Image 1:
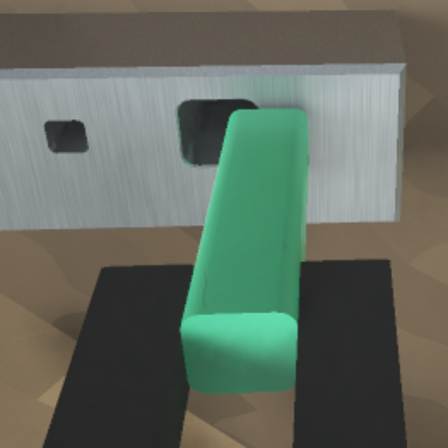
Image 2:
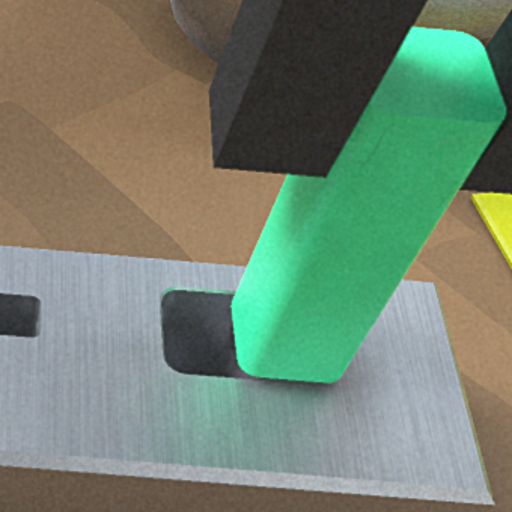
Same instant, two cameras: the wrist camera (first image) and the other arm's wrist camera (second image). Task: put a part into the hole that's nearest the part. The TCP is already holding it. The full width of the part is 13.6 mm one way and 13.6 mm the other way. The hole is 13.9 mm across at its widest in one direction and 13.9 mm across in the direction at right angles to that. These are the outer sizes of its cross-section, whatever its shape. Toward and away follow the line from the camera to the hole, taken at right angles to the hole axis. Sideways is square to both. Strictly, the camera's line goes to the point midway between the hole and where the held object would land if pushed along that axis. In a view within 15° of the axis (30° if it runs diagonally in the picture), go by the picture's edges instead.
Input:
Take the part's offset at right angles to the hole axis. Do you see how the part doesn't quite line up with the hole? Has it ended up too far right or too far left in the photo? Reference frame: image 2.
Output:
It's ended up too far right.
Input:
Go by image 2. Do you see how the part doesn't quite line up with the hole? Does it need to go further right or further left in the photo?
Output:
It needs to go further left.
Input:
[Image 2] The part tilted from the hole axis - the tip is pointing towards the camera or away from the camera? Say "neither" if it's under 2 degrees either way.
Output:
neither
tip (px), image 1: (269, 141)
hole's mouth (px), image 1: (219, 134)
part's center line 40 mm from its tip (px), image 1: (244, 336)
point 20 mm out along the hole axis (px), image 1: (200, 213)
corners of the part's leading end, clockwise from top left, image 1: (228, 109), (307, 108), (309, 172), (233, 173)
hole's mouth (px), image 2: (215, 331)
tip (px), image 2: (286, 337)
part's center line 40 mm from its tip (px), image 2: (414, 92)
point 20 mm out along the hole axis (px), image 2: (260, 227)
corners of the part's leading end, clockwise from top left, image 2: (229, 292), (330, 300), (345, 384), (239, 375)
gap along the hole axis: 1.2 mm
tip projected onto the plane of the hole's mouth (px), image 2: (283, 342)
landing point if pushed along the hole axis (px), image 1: (270, 137)
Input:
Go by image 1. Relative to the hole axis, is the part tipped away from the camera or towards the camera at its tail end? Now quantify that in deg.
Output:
0 degrees
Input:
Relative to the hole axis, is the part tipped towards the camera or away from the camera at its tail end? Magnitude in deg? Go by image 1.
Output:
0 degrees
